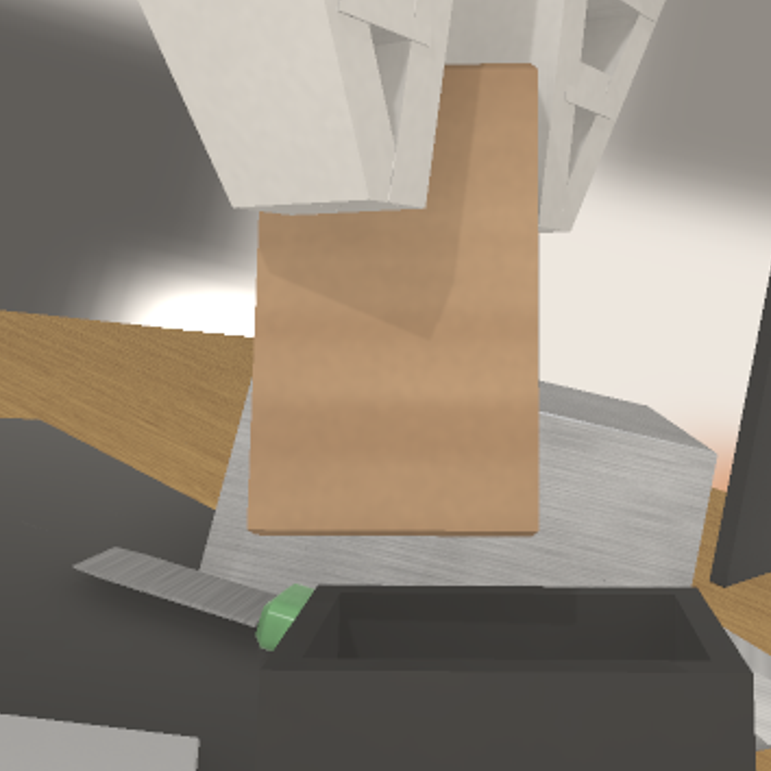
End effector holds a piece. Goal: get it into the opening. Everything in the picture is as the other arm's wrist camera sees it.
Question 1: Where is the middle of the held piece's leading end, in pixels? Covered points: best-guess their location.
(400, 521)
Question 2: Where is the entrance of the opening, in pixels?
(507, 623)
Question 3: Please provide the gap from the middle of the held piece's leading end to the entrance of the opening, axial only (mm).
5 mm
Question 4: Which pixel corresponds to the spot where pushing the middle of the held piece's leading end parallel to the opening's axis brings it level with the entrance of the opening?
(398, 620)
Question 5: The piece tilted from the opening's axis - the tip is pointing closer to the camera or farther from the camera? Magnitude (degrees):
Farther, 2°
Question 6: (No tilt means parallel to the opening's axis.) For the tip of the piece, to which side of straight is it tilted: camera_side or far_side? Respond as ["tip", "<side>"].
["tip", "far_side"]
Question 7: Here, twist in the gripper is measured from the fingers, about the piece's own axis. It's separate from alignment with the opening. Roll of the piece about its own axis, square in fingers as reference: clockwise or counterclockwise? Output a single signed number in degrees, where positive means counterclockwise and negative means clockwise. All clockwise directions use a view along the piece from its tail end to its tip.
29
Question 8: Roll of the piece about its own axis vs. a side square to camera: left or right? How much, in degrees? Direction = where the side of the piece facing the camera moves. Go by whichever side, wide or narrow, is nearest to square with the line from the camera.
Left, 8°
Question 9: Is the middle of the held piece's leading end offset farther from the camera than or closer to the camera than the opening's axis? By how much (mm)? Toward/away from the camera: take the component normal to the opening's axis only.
Farther, 1 mm
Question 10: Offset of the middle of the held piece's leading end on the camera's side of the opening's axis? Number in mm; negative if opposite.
-1
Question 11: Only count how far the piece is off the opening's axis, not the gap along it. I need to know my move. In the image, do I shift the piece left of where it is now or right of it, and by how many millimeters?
Right of it, 6 mm
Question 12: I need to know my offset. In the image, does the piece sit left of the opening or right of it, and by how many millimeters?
Left of it, 6 mm
